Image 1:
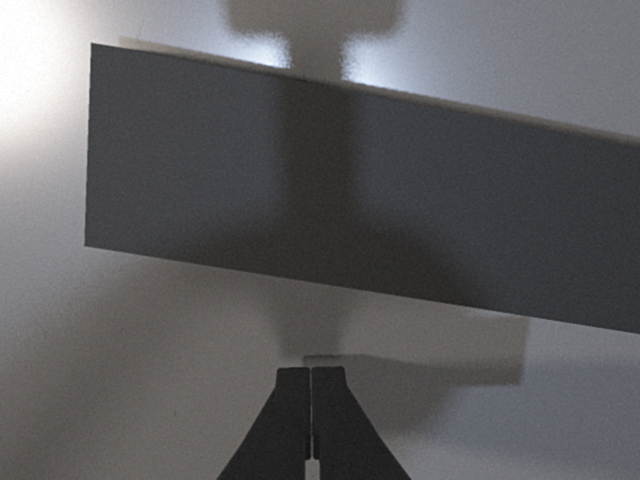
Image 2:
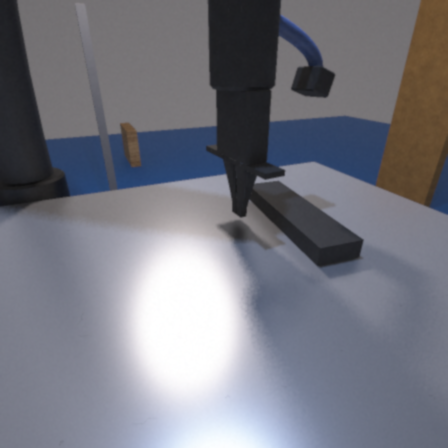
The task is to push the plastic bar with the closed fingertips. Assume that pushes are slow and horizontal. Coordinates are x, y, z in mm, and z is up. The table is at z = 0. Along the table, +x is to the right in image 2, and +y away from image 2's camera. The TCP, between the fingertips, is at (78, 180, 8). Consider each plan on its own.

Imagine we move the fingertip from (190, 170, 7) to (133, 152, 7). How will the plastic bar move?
It slides, and turns clockwise by about 25° (seen from above).

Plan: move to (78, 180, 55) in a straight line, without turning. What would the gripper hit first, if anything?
Nothing

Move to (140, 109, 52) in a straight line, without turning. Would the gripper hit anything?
No.

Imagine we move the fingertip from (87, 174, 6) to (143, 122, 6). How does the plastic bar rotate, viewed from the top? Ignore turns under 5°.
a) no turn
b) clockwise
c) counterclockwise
c

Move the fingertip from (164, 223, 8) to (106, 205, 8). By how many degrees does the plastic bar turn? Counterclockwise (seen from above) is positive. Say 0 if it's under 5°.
29

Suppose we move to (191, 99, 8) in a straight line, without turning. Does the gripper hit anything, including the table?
Yes

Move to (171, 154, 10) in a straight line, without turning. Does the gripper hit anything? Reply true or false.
true

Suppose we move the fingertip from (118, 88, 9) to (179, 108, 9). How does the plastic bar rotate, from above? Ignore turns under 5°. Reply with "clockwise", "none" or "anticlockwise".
anticlockwise

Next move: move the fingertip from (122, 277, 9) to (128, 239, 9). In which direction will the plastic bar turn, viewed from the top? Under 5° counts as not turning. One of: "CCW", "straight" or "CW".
straight
